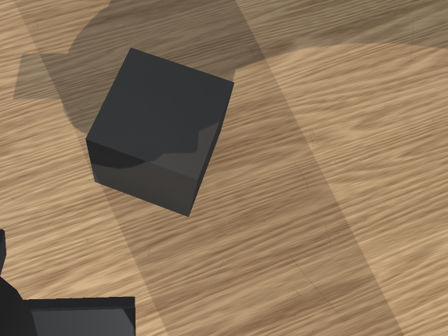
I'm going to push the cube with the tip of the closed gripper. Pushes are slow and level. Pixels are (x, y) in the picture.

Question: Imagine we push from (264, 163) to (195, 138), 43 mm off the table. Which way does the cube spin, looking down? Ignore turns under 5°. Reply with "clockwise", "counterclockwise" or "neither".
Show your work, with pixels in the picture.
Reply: In the picture, it goes mostly left.
The center of mass is at (160, 135). Projected to the push's height, it's at (161, 126).
The push's line passes through the center of mass.
Pushing left, through the center of mass, slides it with almost no turn.
Answer: neither
